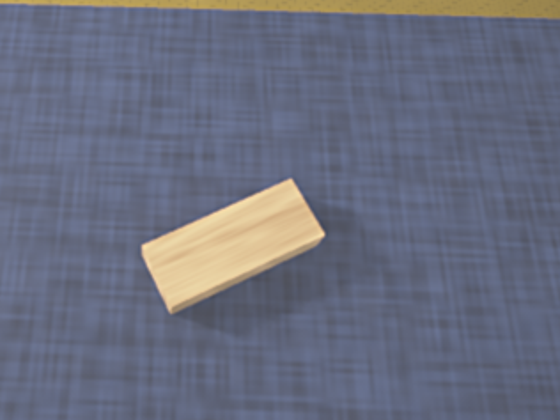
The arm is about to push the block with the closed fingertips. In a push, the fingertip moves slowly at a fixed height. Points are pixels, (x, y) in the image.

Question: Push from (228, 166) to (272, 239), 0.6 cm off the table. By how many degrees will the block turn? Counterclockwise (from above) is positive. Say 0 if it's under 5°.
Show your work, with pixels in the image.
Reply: In the image, it goes mostly down.
The center of mass is at (231, 245).
The push's line passes right of the center of mass.
Pushing down, right of the center of mass, turns it clockwise.
Answer: -35
